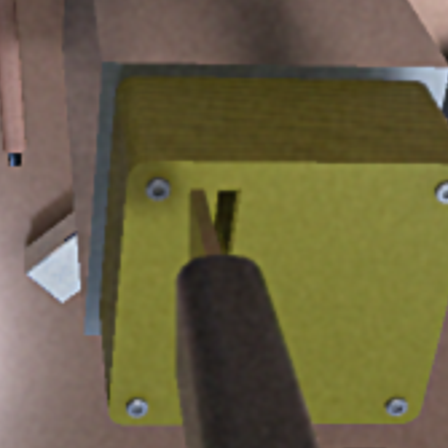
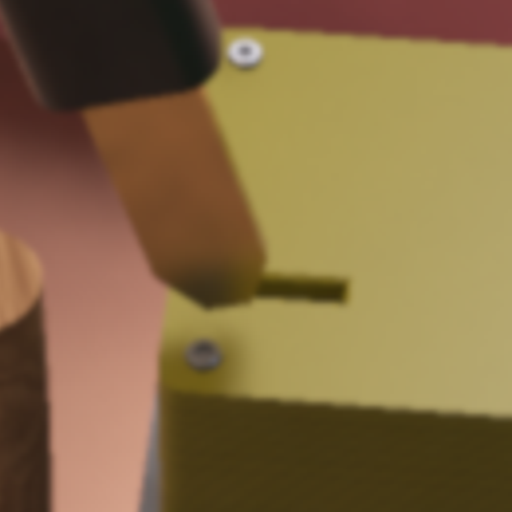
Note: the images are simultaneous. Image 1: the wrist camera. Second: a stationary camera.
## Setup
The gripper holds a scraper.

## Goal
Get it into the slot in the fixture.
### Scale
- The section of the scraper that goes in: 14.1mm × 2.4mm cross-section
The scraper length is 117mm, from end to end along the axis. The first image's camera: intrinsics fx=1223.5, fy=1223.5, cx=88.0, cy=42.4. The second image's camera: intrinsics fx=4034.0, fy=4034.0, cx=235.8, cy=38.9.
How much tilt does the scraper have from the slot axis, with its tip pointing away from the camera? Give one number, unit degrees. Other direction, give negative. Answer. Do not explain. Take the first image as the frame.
15

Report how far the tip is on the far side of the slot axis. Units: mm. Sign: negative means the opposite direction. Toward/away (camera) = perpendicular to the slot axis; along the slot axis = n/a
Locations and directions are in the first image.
-8

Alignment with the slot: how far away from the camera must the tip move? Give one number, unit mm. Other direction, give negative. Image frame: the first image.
8

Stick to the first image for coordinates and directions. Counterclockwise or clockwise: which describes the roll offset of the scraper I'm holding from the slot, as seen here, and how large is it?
Counterclockwise, 4°.

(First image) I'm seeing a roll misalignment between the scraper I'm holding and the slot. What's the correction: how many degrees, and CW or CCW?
4° CW

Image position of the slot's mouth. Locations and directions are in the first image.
[223, 226]

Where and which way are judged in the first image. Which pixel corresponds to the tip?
[192, 210]

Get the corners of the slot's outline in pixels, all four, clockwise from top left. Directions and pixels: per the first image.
[218, 191], [237, 192], [228, 259], [210, 259]

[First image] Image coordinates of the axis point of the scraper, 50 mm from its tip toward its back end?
[224, 350]

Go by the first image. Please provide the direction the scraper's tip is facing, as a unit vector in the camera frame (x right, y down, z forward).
[0.00, -0.25, 0.97]

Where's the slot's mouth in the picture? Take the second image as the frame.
[283, 286]

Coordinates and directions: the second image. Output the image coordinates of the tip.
[228, 303]

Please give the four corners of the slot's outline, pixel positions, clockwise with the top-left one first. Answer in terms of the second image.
[223, 272], [346, 281], [344, 301], [220, 292]

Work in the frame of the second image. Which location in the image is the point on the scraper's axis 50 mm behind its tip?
[112, 23]

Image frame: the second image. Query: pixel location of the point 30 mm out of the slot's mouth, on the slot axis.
[286, 111]

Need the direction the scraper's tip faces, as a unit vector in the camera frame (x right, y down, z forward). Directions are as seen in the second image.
[0.26, 0.67, 0.69]

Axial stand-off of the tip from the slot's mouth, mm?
3 mm

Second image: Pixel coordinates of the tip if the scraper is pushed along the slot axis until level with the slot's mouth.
[228, 323]

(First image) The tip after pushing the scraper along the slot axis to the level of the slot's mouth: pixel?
[190, 198]
